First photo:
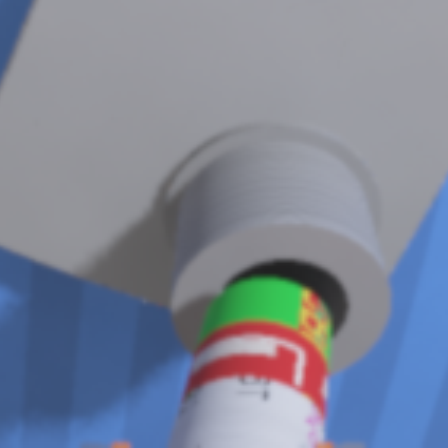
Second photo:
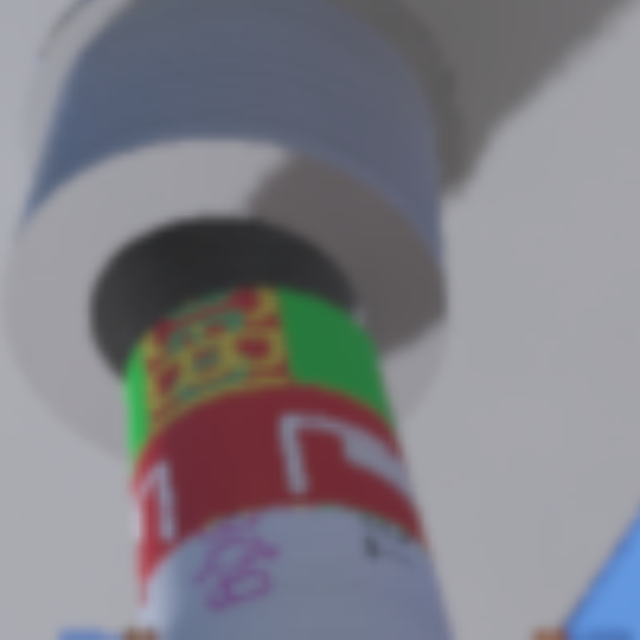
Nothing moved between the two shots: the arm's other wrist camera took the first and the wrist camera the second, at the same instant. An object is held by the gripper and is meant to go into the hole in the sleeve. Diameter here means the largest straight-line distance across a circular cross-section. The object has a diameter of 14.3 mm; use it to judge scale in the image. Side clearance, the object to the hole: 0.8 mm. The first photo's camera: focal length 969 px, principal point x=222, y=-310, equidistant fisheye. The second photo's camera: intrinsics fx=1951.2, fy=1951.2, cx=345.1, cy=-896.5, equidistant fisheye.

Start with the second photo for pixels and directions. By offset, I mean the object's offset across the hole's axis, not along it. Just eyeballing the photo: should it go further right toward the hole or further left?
It should go further left.
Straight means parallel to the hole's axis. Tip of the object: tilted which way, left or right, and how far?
8° to the left
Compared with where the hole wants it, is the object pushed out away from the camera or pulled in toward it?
Pushed out
